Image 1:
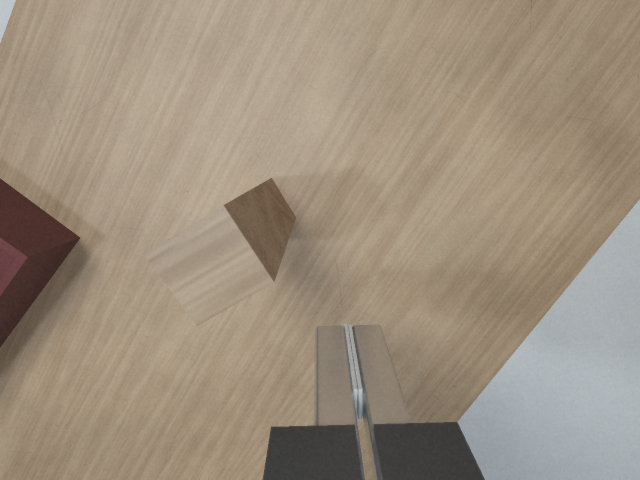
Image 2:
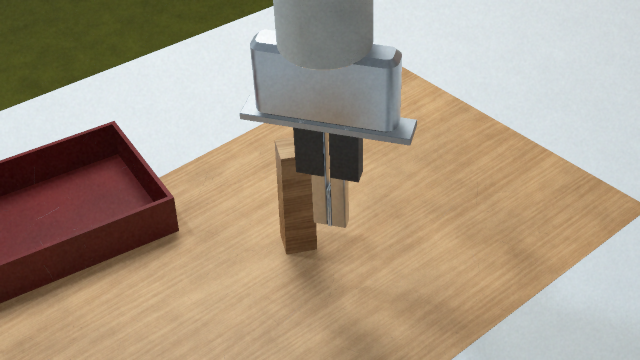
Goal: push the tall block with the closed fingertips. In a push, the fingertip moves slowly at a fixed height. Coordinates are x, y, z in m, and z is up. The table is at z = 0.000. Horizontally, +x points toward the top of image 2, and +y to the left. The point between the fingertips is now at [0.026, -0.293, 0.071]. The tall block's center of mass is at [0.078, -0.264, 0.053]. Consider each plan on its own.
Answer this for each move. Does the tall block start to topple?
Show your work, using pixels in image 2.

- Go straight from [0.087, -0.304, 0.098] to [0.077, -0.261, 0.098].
Center of mass: [296, 196]
Path: [343, 146] to [291, 155]
The push is 0.098 m up, and the edge of the base is 0.014 m past the center of mass.
Tipping takes table friction over about 0.1, and most tables have more.
Answer: Yes

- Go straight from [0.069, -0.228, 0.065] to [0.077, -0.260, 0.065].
Center of mass: [296, 196]
Path: [252, 192] to [290, 185]
The push is 0.065 m up, and the edge of the base is 0.014 m past the center of mass.
Tipping takes table friction over about 0.2, and most tables have more.
Answer: Yes
